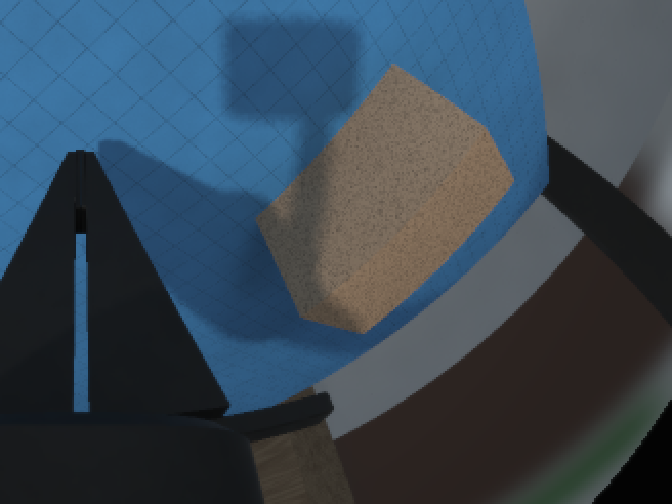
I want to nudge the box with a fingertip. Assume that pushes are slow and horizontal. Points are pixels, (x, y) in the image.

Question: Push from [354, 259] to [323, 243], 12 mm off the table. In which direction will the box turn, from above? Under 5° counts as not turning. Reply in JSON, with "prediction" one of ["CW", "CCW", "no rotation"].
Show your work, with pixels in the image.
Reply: In the image, it goes mostly left.
The center of mass is at [387, 206]. Projected to the push's height, it's at [365, 180].
The push's line passes below the center of mass.
Pushing left, below the center of mass, turns it clockwise.
Answer: {"prediction": "CW"}
